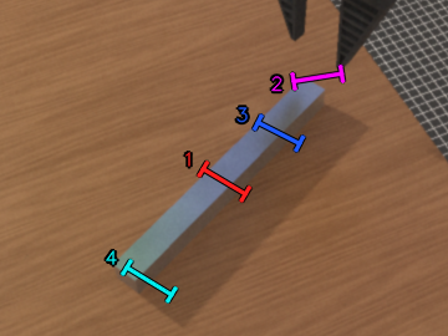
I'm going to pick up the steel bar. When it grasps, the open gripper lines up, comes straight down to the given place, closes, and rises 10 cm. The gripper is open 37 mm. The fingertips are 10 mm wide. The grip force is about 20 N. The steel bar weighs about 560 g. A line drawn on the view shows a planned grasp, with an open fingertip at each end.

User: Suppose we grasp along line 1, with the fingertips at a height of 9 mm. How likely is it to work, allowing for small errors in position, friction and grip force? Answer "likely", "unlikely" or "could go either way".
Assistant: likely
